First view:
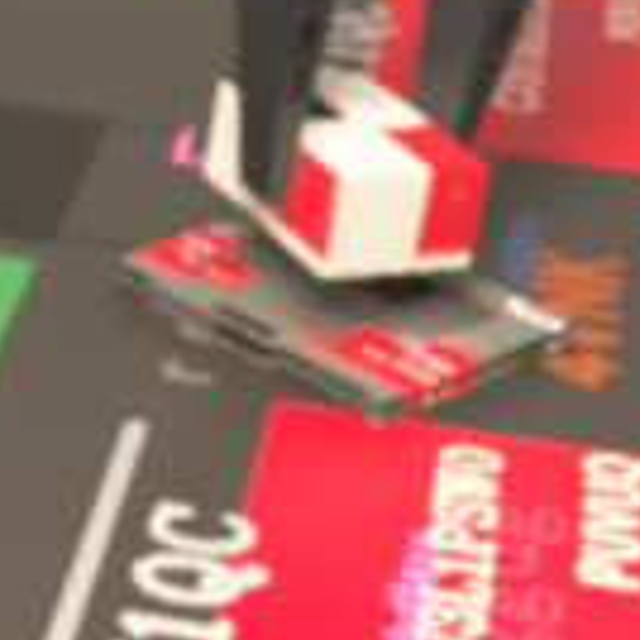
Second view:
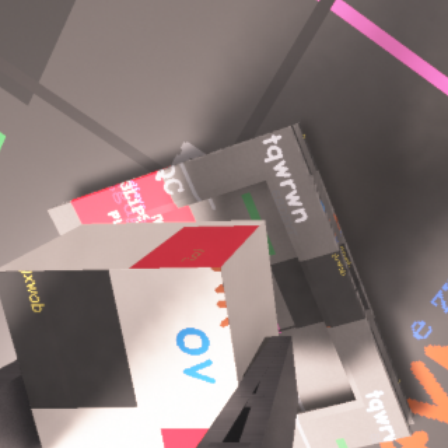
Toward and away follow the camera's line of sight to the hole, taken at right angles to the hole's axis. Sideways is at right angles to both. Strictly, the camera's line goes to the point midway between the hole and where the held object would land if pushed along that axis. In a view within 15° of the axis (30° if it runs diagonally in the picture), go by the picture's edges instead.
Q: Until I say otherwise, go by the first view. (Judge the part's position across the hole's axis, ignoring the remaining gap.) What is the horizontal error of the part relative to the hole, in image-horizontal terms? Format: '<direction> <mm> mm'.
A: left 3 mm
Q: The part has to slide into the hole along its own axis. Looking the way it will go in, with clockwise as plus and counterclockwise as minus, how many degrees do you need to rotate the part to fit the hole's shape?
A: -17°
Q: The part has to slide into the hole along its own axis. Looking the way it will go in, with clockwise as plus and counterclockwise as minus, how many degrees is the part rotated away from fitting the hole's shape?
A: +17°
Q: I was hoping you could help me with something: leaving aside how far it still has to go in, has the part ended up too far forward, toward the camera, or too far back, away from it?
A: back
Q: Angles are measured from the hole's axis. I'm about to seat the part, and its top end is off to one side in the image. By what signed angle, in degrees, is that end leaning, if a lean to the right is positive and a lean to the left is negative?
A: 4°
